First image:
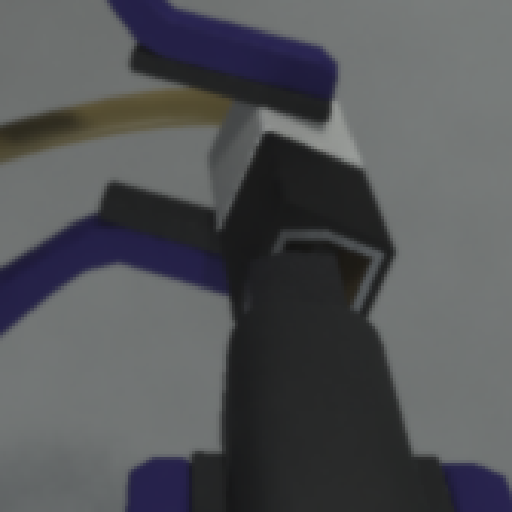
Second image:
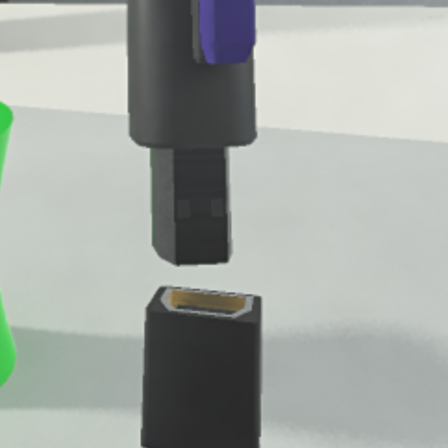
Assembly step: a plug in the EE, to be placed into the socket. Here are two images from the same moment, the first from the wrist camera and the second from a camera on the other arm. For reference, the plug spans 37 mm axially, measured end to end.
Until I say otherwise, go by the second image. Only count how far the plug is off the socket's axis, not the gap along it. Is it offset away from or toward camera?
Toward
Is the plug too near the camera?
Yes
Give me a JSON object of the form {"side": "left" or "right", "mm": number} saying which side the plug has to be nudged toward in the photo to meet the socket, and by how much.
{"side": "right", "mm": 1}
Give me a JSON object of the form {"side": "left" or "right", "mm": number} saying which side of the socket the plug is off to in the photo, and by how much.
{"side": "left", "mm": 1}
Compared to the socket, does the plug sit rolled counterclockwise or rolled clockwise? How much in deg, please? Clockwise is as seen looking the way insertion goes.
counterclockwise, 19 degrees
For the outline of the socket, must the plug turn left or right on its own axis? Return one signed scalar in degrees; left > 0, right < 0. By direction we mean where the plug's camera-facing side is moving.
19
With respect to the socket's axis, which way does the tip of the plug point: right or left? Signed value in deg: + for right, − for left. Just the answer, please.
3
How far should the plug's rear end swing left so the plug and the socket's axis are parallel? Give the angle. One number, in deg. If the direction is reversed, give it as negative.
-3
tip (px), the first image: [288, 298]
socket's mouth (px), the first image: [313, 284]
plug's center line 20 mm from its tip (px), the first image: [313, 463]
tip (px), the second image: [194, 255]
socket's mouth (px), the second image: [205, 302]
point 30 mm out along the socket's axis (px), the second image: [211, 31]
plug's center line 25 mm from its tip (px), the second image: [188, 22]
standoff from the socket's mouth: 6 mm
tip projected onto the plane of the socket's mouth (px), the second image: [193, 310]
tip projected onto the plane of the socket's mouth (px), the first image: [279, 258]
